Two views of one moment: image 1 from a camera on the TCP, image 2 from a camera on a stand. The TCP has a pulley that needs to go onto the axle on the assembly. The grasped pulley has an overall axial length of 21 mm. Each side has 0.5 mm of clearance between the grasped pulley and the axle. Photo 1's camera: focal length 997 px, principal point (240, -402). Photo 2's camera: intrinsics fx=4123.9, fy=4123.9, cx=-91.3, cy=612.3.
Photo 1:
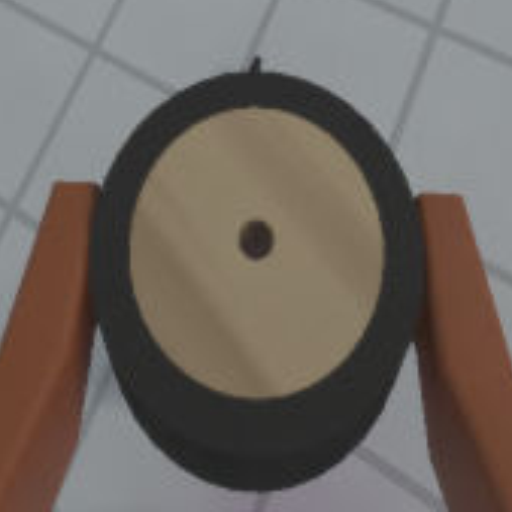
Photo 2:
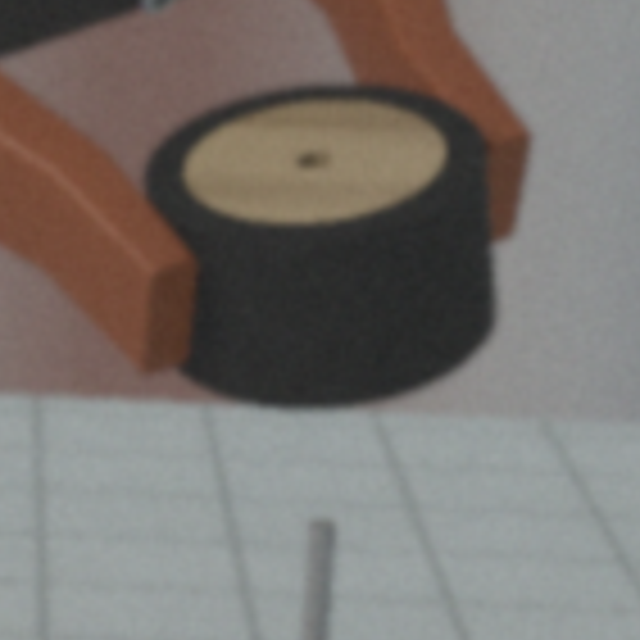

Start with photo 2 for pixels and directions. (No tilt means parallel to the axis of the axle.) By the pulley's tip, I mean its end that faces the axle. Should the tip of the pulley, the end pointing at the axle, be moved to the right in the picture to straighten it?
No
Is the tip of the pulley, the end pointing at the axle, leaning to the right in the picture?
Yes
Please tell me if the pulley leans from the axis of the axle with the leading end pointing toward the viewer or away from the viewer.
Away
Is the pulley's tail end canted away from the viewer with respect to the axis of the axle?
No
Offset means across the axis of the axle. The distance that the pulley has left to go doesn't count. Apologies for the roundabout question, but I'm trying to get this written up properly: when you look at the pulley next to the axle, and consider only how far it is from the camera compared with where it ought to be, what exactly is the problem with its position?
It's too far from the camera
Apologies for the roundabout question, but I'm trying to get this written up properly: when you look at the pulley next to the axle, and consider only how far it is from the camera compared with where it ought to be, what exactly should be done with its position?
Move it closer to the camera
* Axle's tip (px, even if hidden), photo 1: (299, 294)
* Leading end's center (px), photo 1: (255, 296)
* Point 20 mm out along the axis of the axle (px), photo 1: (259, 285)
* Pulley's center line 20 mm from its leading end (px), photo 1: (256, 243)
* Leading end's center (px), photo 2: (329, 328)
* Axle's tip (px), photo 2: (322, 523)
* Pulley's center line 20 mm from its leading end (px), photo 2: (315, 171)
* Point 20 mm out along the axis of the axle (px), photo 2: (335, 351)
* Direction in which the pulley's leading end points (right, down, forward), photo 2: [0.13, 0.83, 0.54]
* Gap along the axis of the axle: 22.3 mm
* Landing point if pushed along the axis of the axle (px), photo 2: (315, 520)
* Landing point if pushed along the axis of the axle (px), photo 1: (300, 305)
